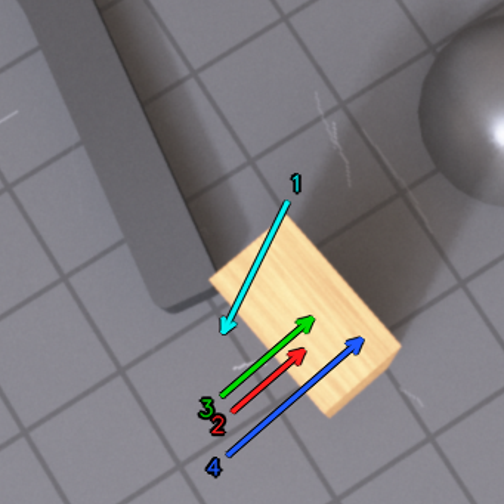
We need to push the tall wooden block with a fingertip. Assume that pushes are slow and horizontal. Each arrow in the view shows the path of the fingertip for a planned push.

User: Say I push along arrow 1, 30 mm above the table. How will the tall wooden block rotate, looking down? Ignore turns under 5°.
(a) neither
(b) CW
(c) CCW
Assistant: c
